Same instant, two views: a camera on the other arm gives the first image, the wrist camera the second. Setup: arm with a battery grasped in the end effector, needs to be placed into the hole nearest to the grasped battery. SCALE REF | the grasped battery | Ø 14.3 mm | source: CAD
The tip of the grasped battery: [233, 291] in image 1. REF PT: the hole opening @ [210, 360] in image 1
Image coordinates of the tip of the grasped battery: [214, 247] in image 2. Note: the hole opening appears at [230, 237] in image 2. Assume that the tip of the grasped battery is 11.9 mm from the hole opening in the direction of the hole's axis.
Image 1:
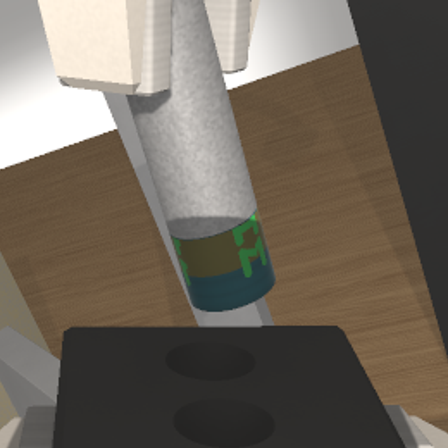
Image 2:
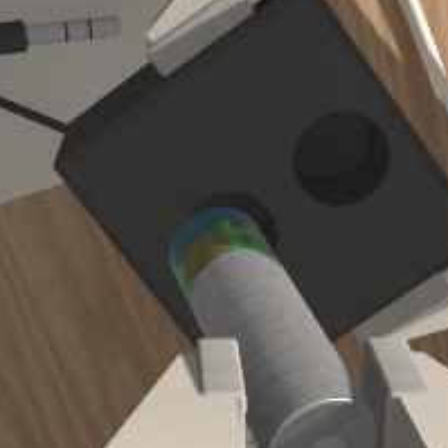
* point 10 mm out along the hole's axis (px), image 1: [213, 305]
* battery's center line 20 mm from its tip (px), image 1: [200, 177]
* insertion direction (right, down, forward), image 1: [0.00, 0.88, 0.48]
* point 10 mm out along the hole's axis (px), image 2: [233, 255]
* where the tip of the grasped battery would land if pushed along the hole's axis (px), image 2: [211, 226]
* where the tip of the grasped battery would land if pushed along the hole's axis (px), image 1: [229, 356]
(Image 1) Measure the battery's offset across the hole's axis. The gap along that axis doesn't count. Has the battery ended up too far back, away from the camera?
Yes
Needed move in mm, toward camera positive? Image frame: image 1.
1.8 mm
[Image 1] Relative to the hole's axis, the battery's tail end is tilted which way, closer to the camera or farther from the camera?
closer
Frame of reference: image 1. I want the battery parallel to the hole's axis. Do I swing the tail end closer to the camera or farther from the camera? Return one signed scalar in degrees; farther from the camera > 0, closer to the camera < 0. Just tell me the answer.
6
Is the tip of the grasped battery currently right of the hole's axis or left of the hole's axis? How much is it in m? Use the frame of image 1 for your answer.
0.0031 m right
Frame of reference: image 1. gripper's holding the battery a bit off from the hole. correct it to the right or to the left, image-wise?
to the left
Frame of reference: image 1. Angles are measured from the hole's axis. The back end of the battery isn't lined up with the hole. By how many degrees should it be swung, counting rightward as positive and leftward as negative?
+18°
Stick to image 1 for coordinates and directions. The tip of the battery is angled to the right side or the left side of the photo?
It is angled to the right side.
